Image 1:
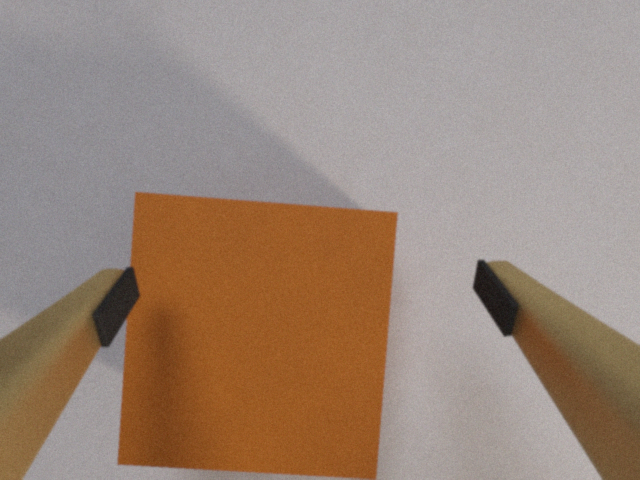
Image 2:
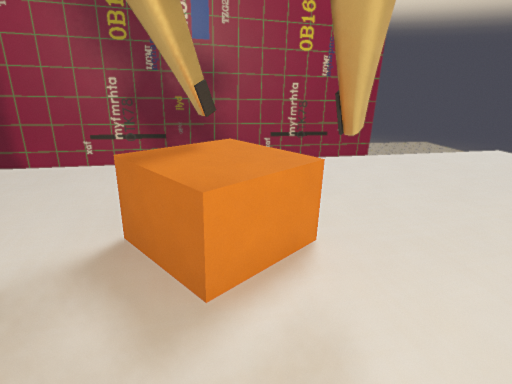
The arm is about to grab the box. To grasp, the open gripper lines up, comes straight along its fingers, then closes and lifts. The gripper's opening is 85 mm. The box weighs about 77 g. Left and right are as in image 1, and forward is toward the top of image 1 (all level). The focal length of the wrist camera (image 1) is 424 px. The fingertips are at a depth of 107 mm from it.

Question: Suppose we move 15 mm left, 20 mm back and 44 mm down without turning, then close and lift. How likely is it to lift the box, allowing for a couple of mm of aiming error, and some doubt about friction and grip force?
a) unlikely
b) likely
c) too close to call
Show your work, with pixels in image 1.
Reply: Open fingertips: [146, 320] and [385, 314]
Their height above the table: 24 mm
Way in: clear.
The fingers overlap it by 30 mm from their tips.
Width at the pads: 78 mm
Once gripped, the pads press on it about 5° from head-on.
Weight: about 77 g
Center of mass: [265, 320]
The pads can hold that.
Answer: b
